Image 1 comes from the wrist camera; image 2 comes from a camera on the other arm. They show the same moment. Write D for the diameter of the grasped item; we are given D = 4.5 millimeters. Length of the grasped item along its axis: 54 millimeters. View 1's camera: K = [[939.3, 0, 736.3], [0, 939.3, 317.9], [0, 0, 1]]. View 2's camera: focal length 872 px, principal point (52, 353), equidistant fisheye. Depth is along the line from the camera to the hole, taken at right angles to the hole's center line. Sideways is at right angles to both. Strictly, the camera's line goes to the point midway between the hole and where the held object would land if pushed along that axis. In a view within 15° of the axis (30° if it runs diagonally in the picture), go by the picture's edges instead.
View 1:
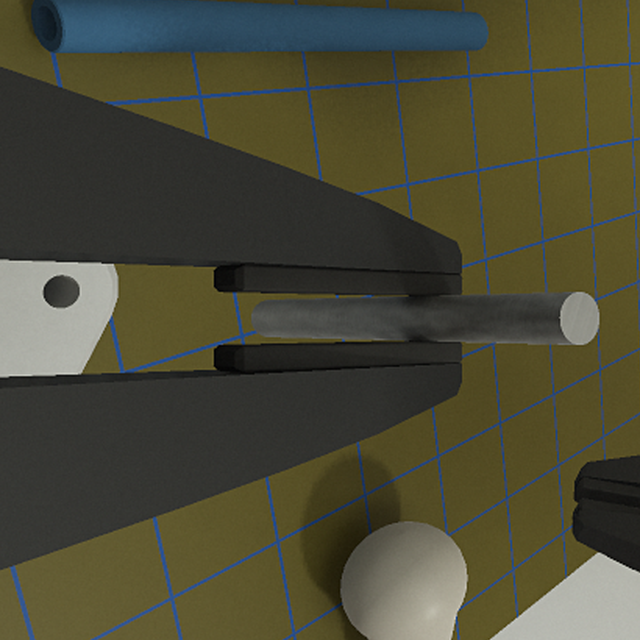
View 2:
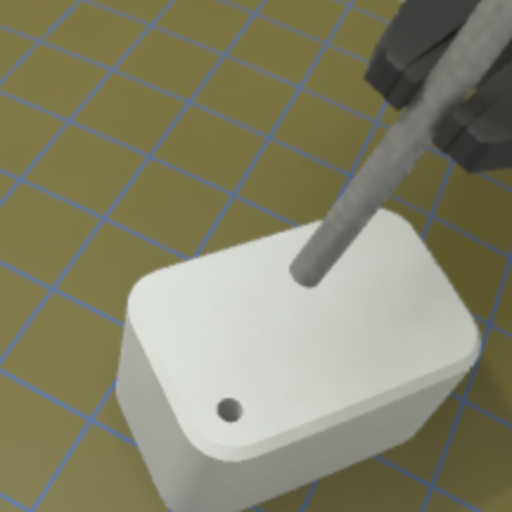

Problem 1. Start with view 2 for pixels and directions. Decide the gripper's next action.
Tilt the grasped item's tail end 11° left and 8° closer to the camera, pivoting on its leading end. Move the grasped item 2 mm left and 1 mm farther from the camera. Then slide it straight in.
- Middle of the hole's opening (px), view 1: (61, 291)
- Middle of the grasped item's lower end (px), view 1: (270, 318)
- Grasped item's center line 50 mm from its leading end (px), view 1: (549, 318)
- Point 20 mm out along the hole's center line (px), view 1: (146, 310)
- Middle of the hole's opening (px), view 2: (229, 410)
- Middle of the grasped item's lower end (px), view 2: (304, 273)
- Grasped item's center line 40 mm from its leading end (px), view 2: (474, 49)
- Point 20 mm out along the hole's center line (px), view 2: (252, 354)
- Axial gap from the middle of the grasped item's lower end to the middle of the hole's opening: 45 mm
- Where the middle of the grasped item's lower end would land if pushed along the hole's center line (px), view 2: (240, 419)
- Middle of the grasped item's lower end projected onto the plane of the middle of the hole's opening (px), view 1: (62, 274)
